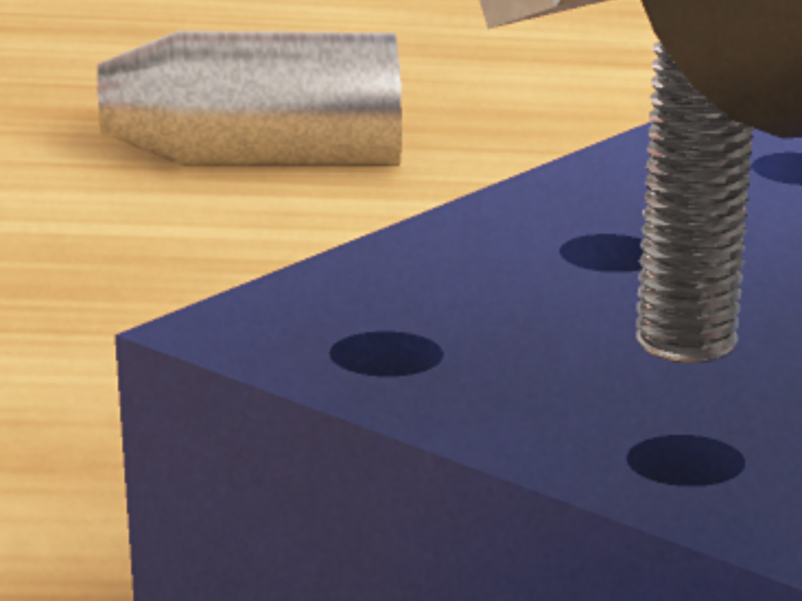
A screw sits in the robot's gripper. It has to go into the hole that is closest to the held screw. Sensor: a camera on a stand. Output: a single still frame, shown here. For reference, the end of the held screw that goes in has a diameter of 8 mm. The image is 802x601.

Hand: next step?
It's lined up and straight, so push it straight in.
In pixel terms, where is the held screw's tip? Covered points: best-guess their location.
(686, 342)
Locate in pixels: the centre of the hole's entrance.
(686, 460)
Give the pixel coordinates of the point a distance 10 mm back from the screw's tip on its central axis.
(694, 221)
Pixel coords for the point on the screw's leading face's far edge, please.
(686, 322)
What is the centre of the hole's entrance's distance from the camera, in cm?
22.8 cm
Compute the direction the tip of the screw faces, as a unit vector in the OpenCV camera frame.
[-0.11, 0.84, 0.53]
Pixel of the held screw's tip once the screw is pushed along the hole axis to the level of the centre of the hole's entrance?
(681, 458)
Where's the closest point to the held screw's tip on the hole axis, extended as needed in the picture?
(690, 345)
